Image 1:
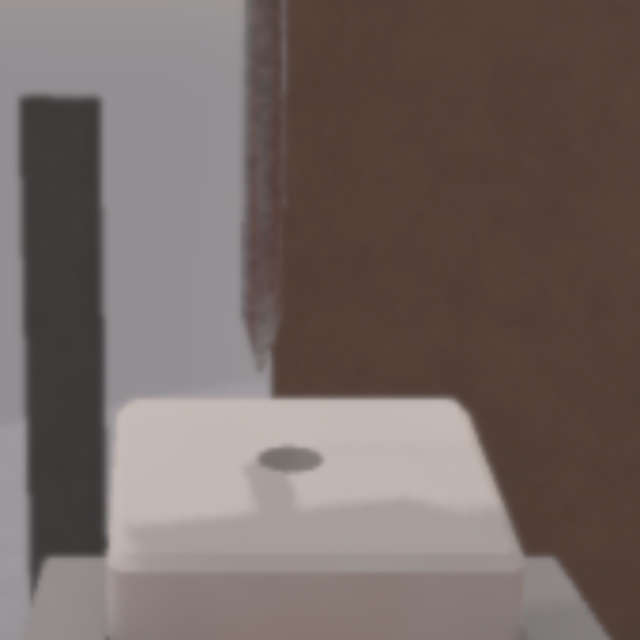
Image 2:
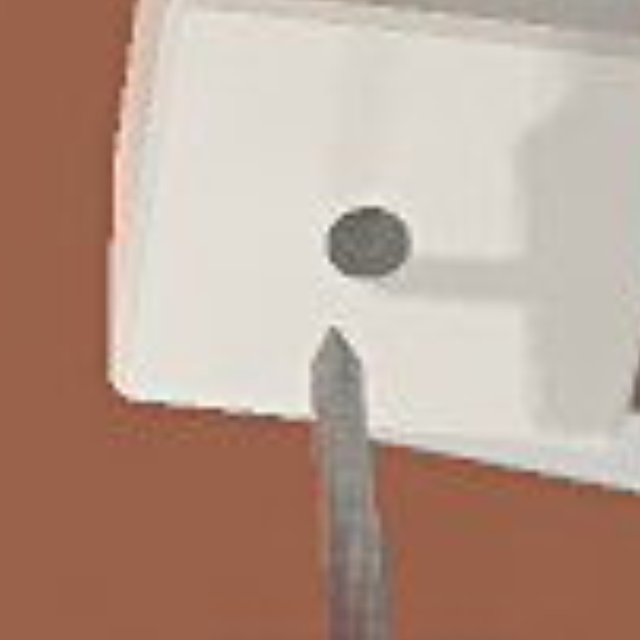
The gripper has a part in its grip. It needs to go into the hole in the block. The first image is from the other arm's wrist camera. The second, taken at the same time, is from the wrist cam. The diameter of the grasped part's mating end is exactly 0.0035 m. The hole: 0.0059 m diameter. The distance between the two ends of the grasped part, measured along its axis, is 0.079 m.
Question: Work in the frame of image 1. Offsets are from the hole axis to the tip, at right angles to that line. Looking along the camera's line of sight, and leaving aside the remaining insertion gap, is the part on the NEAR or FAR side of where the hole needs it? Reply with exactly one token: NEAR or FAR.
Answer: FAR
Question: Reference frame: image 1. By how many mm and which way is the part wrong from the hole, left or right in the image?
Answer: 3 mm left
